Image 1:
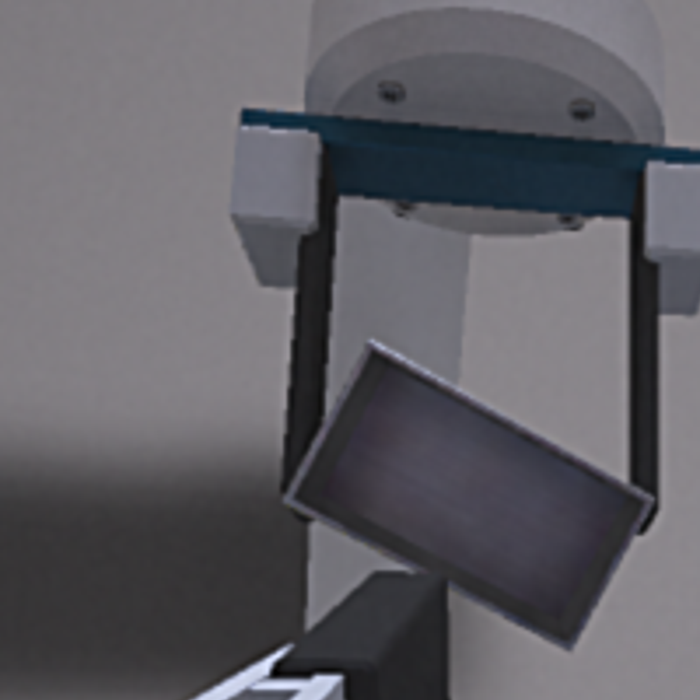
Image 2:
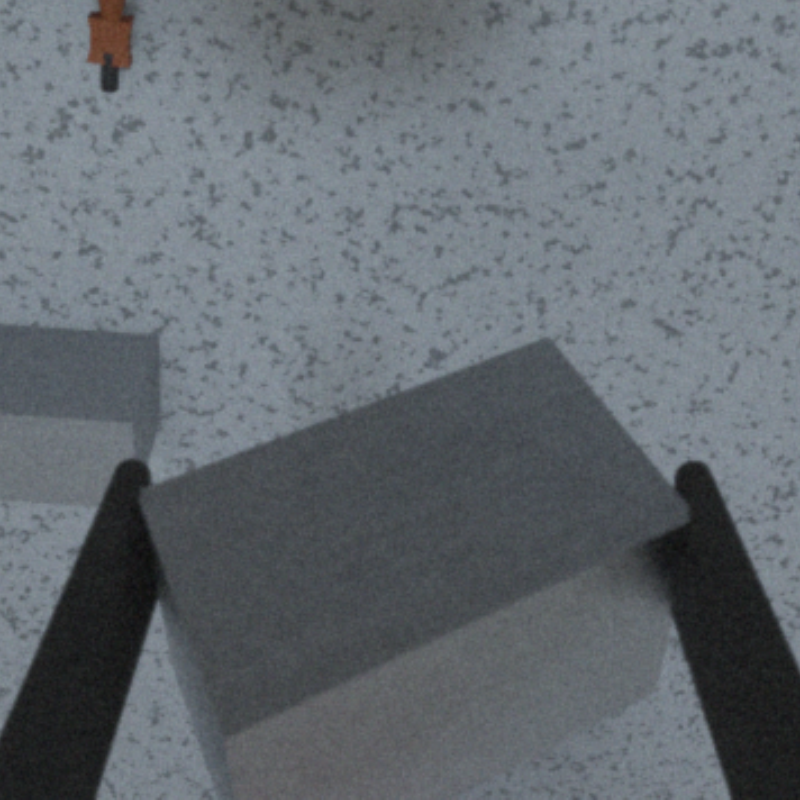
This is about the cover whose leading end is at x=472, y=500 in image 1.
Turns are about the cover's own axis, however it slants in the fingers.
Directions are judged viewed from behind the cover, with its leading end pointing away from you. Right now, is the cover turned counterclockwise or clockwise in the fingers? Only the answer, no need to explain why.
counterclockwise
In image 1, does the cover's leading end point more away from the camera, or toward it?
toward
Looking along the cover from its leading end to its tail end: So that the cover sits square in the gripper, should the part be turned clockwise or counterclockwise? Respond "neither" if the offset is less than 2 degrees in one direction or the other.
counterclockwise
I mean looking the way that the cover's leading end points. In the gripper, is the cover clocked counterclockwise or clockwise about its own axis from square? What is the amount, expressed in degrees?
26.4 degrees counterclockwise
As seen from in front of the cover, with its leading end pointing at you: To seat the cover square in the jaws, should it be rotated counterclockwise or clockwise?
counterclockwise
